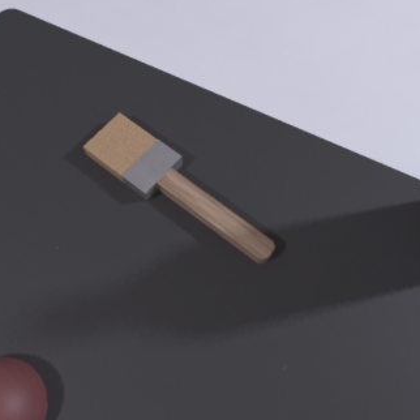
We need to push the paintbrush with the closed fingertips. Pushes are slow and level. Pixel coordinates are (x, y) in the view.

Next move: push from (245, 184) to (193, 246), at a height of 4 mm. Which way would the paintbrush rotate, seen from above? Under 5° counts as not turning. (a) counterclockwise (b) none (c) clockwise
c
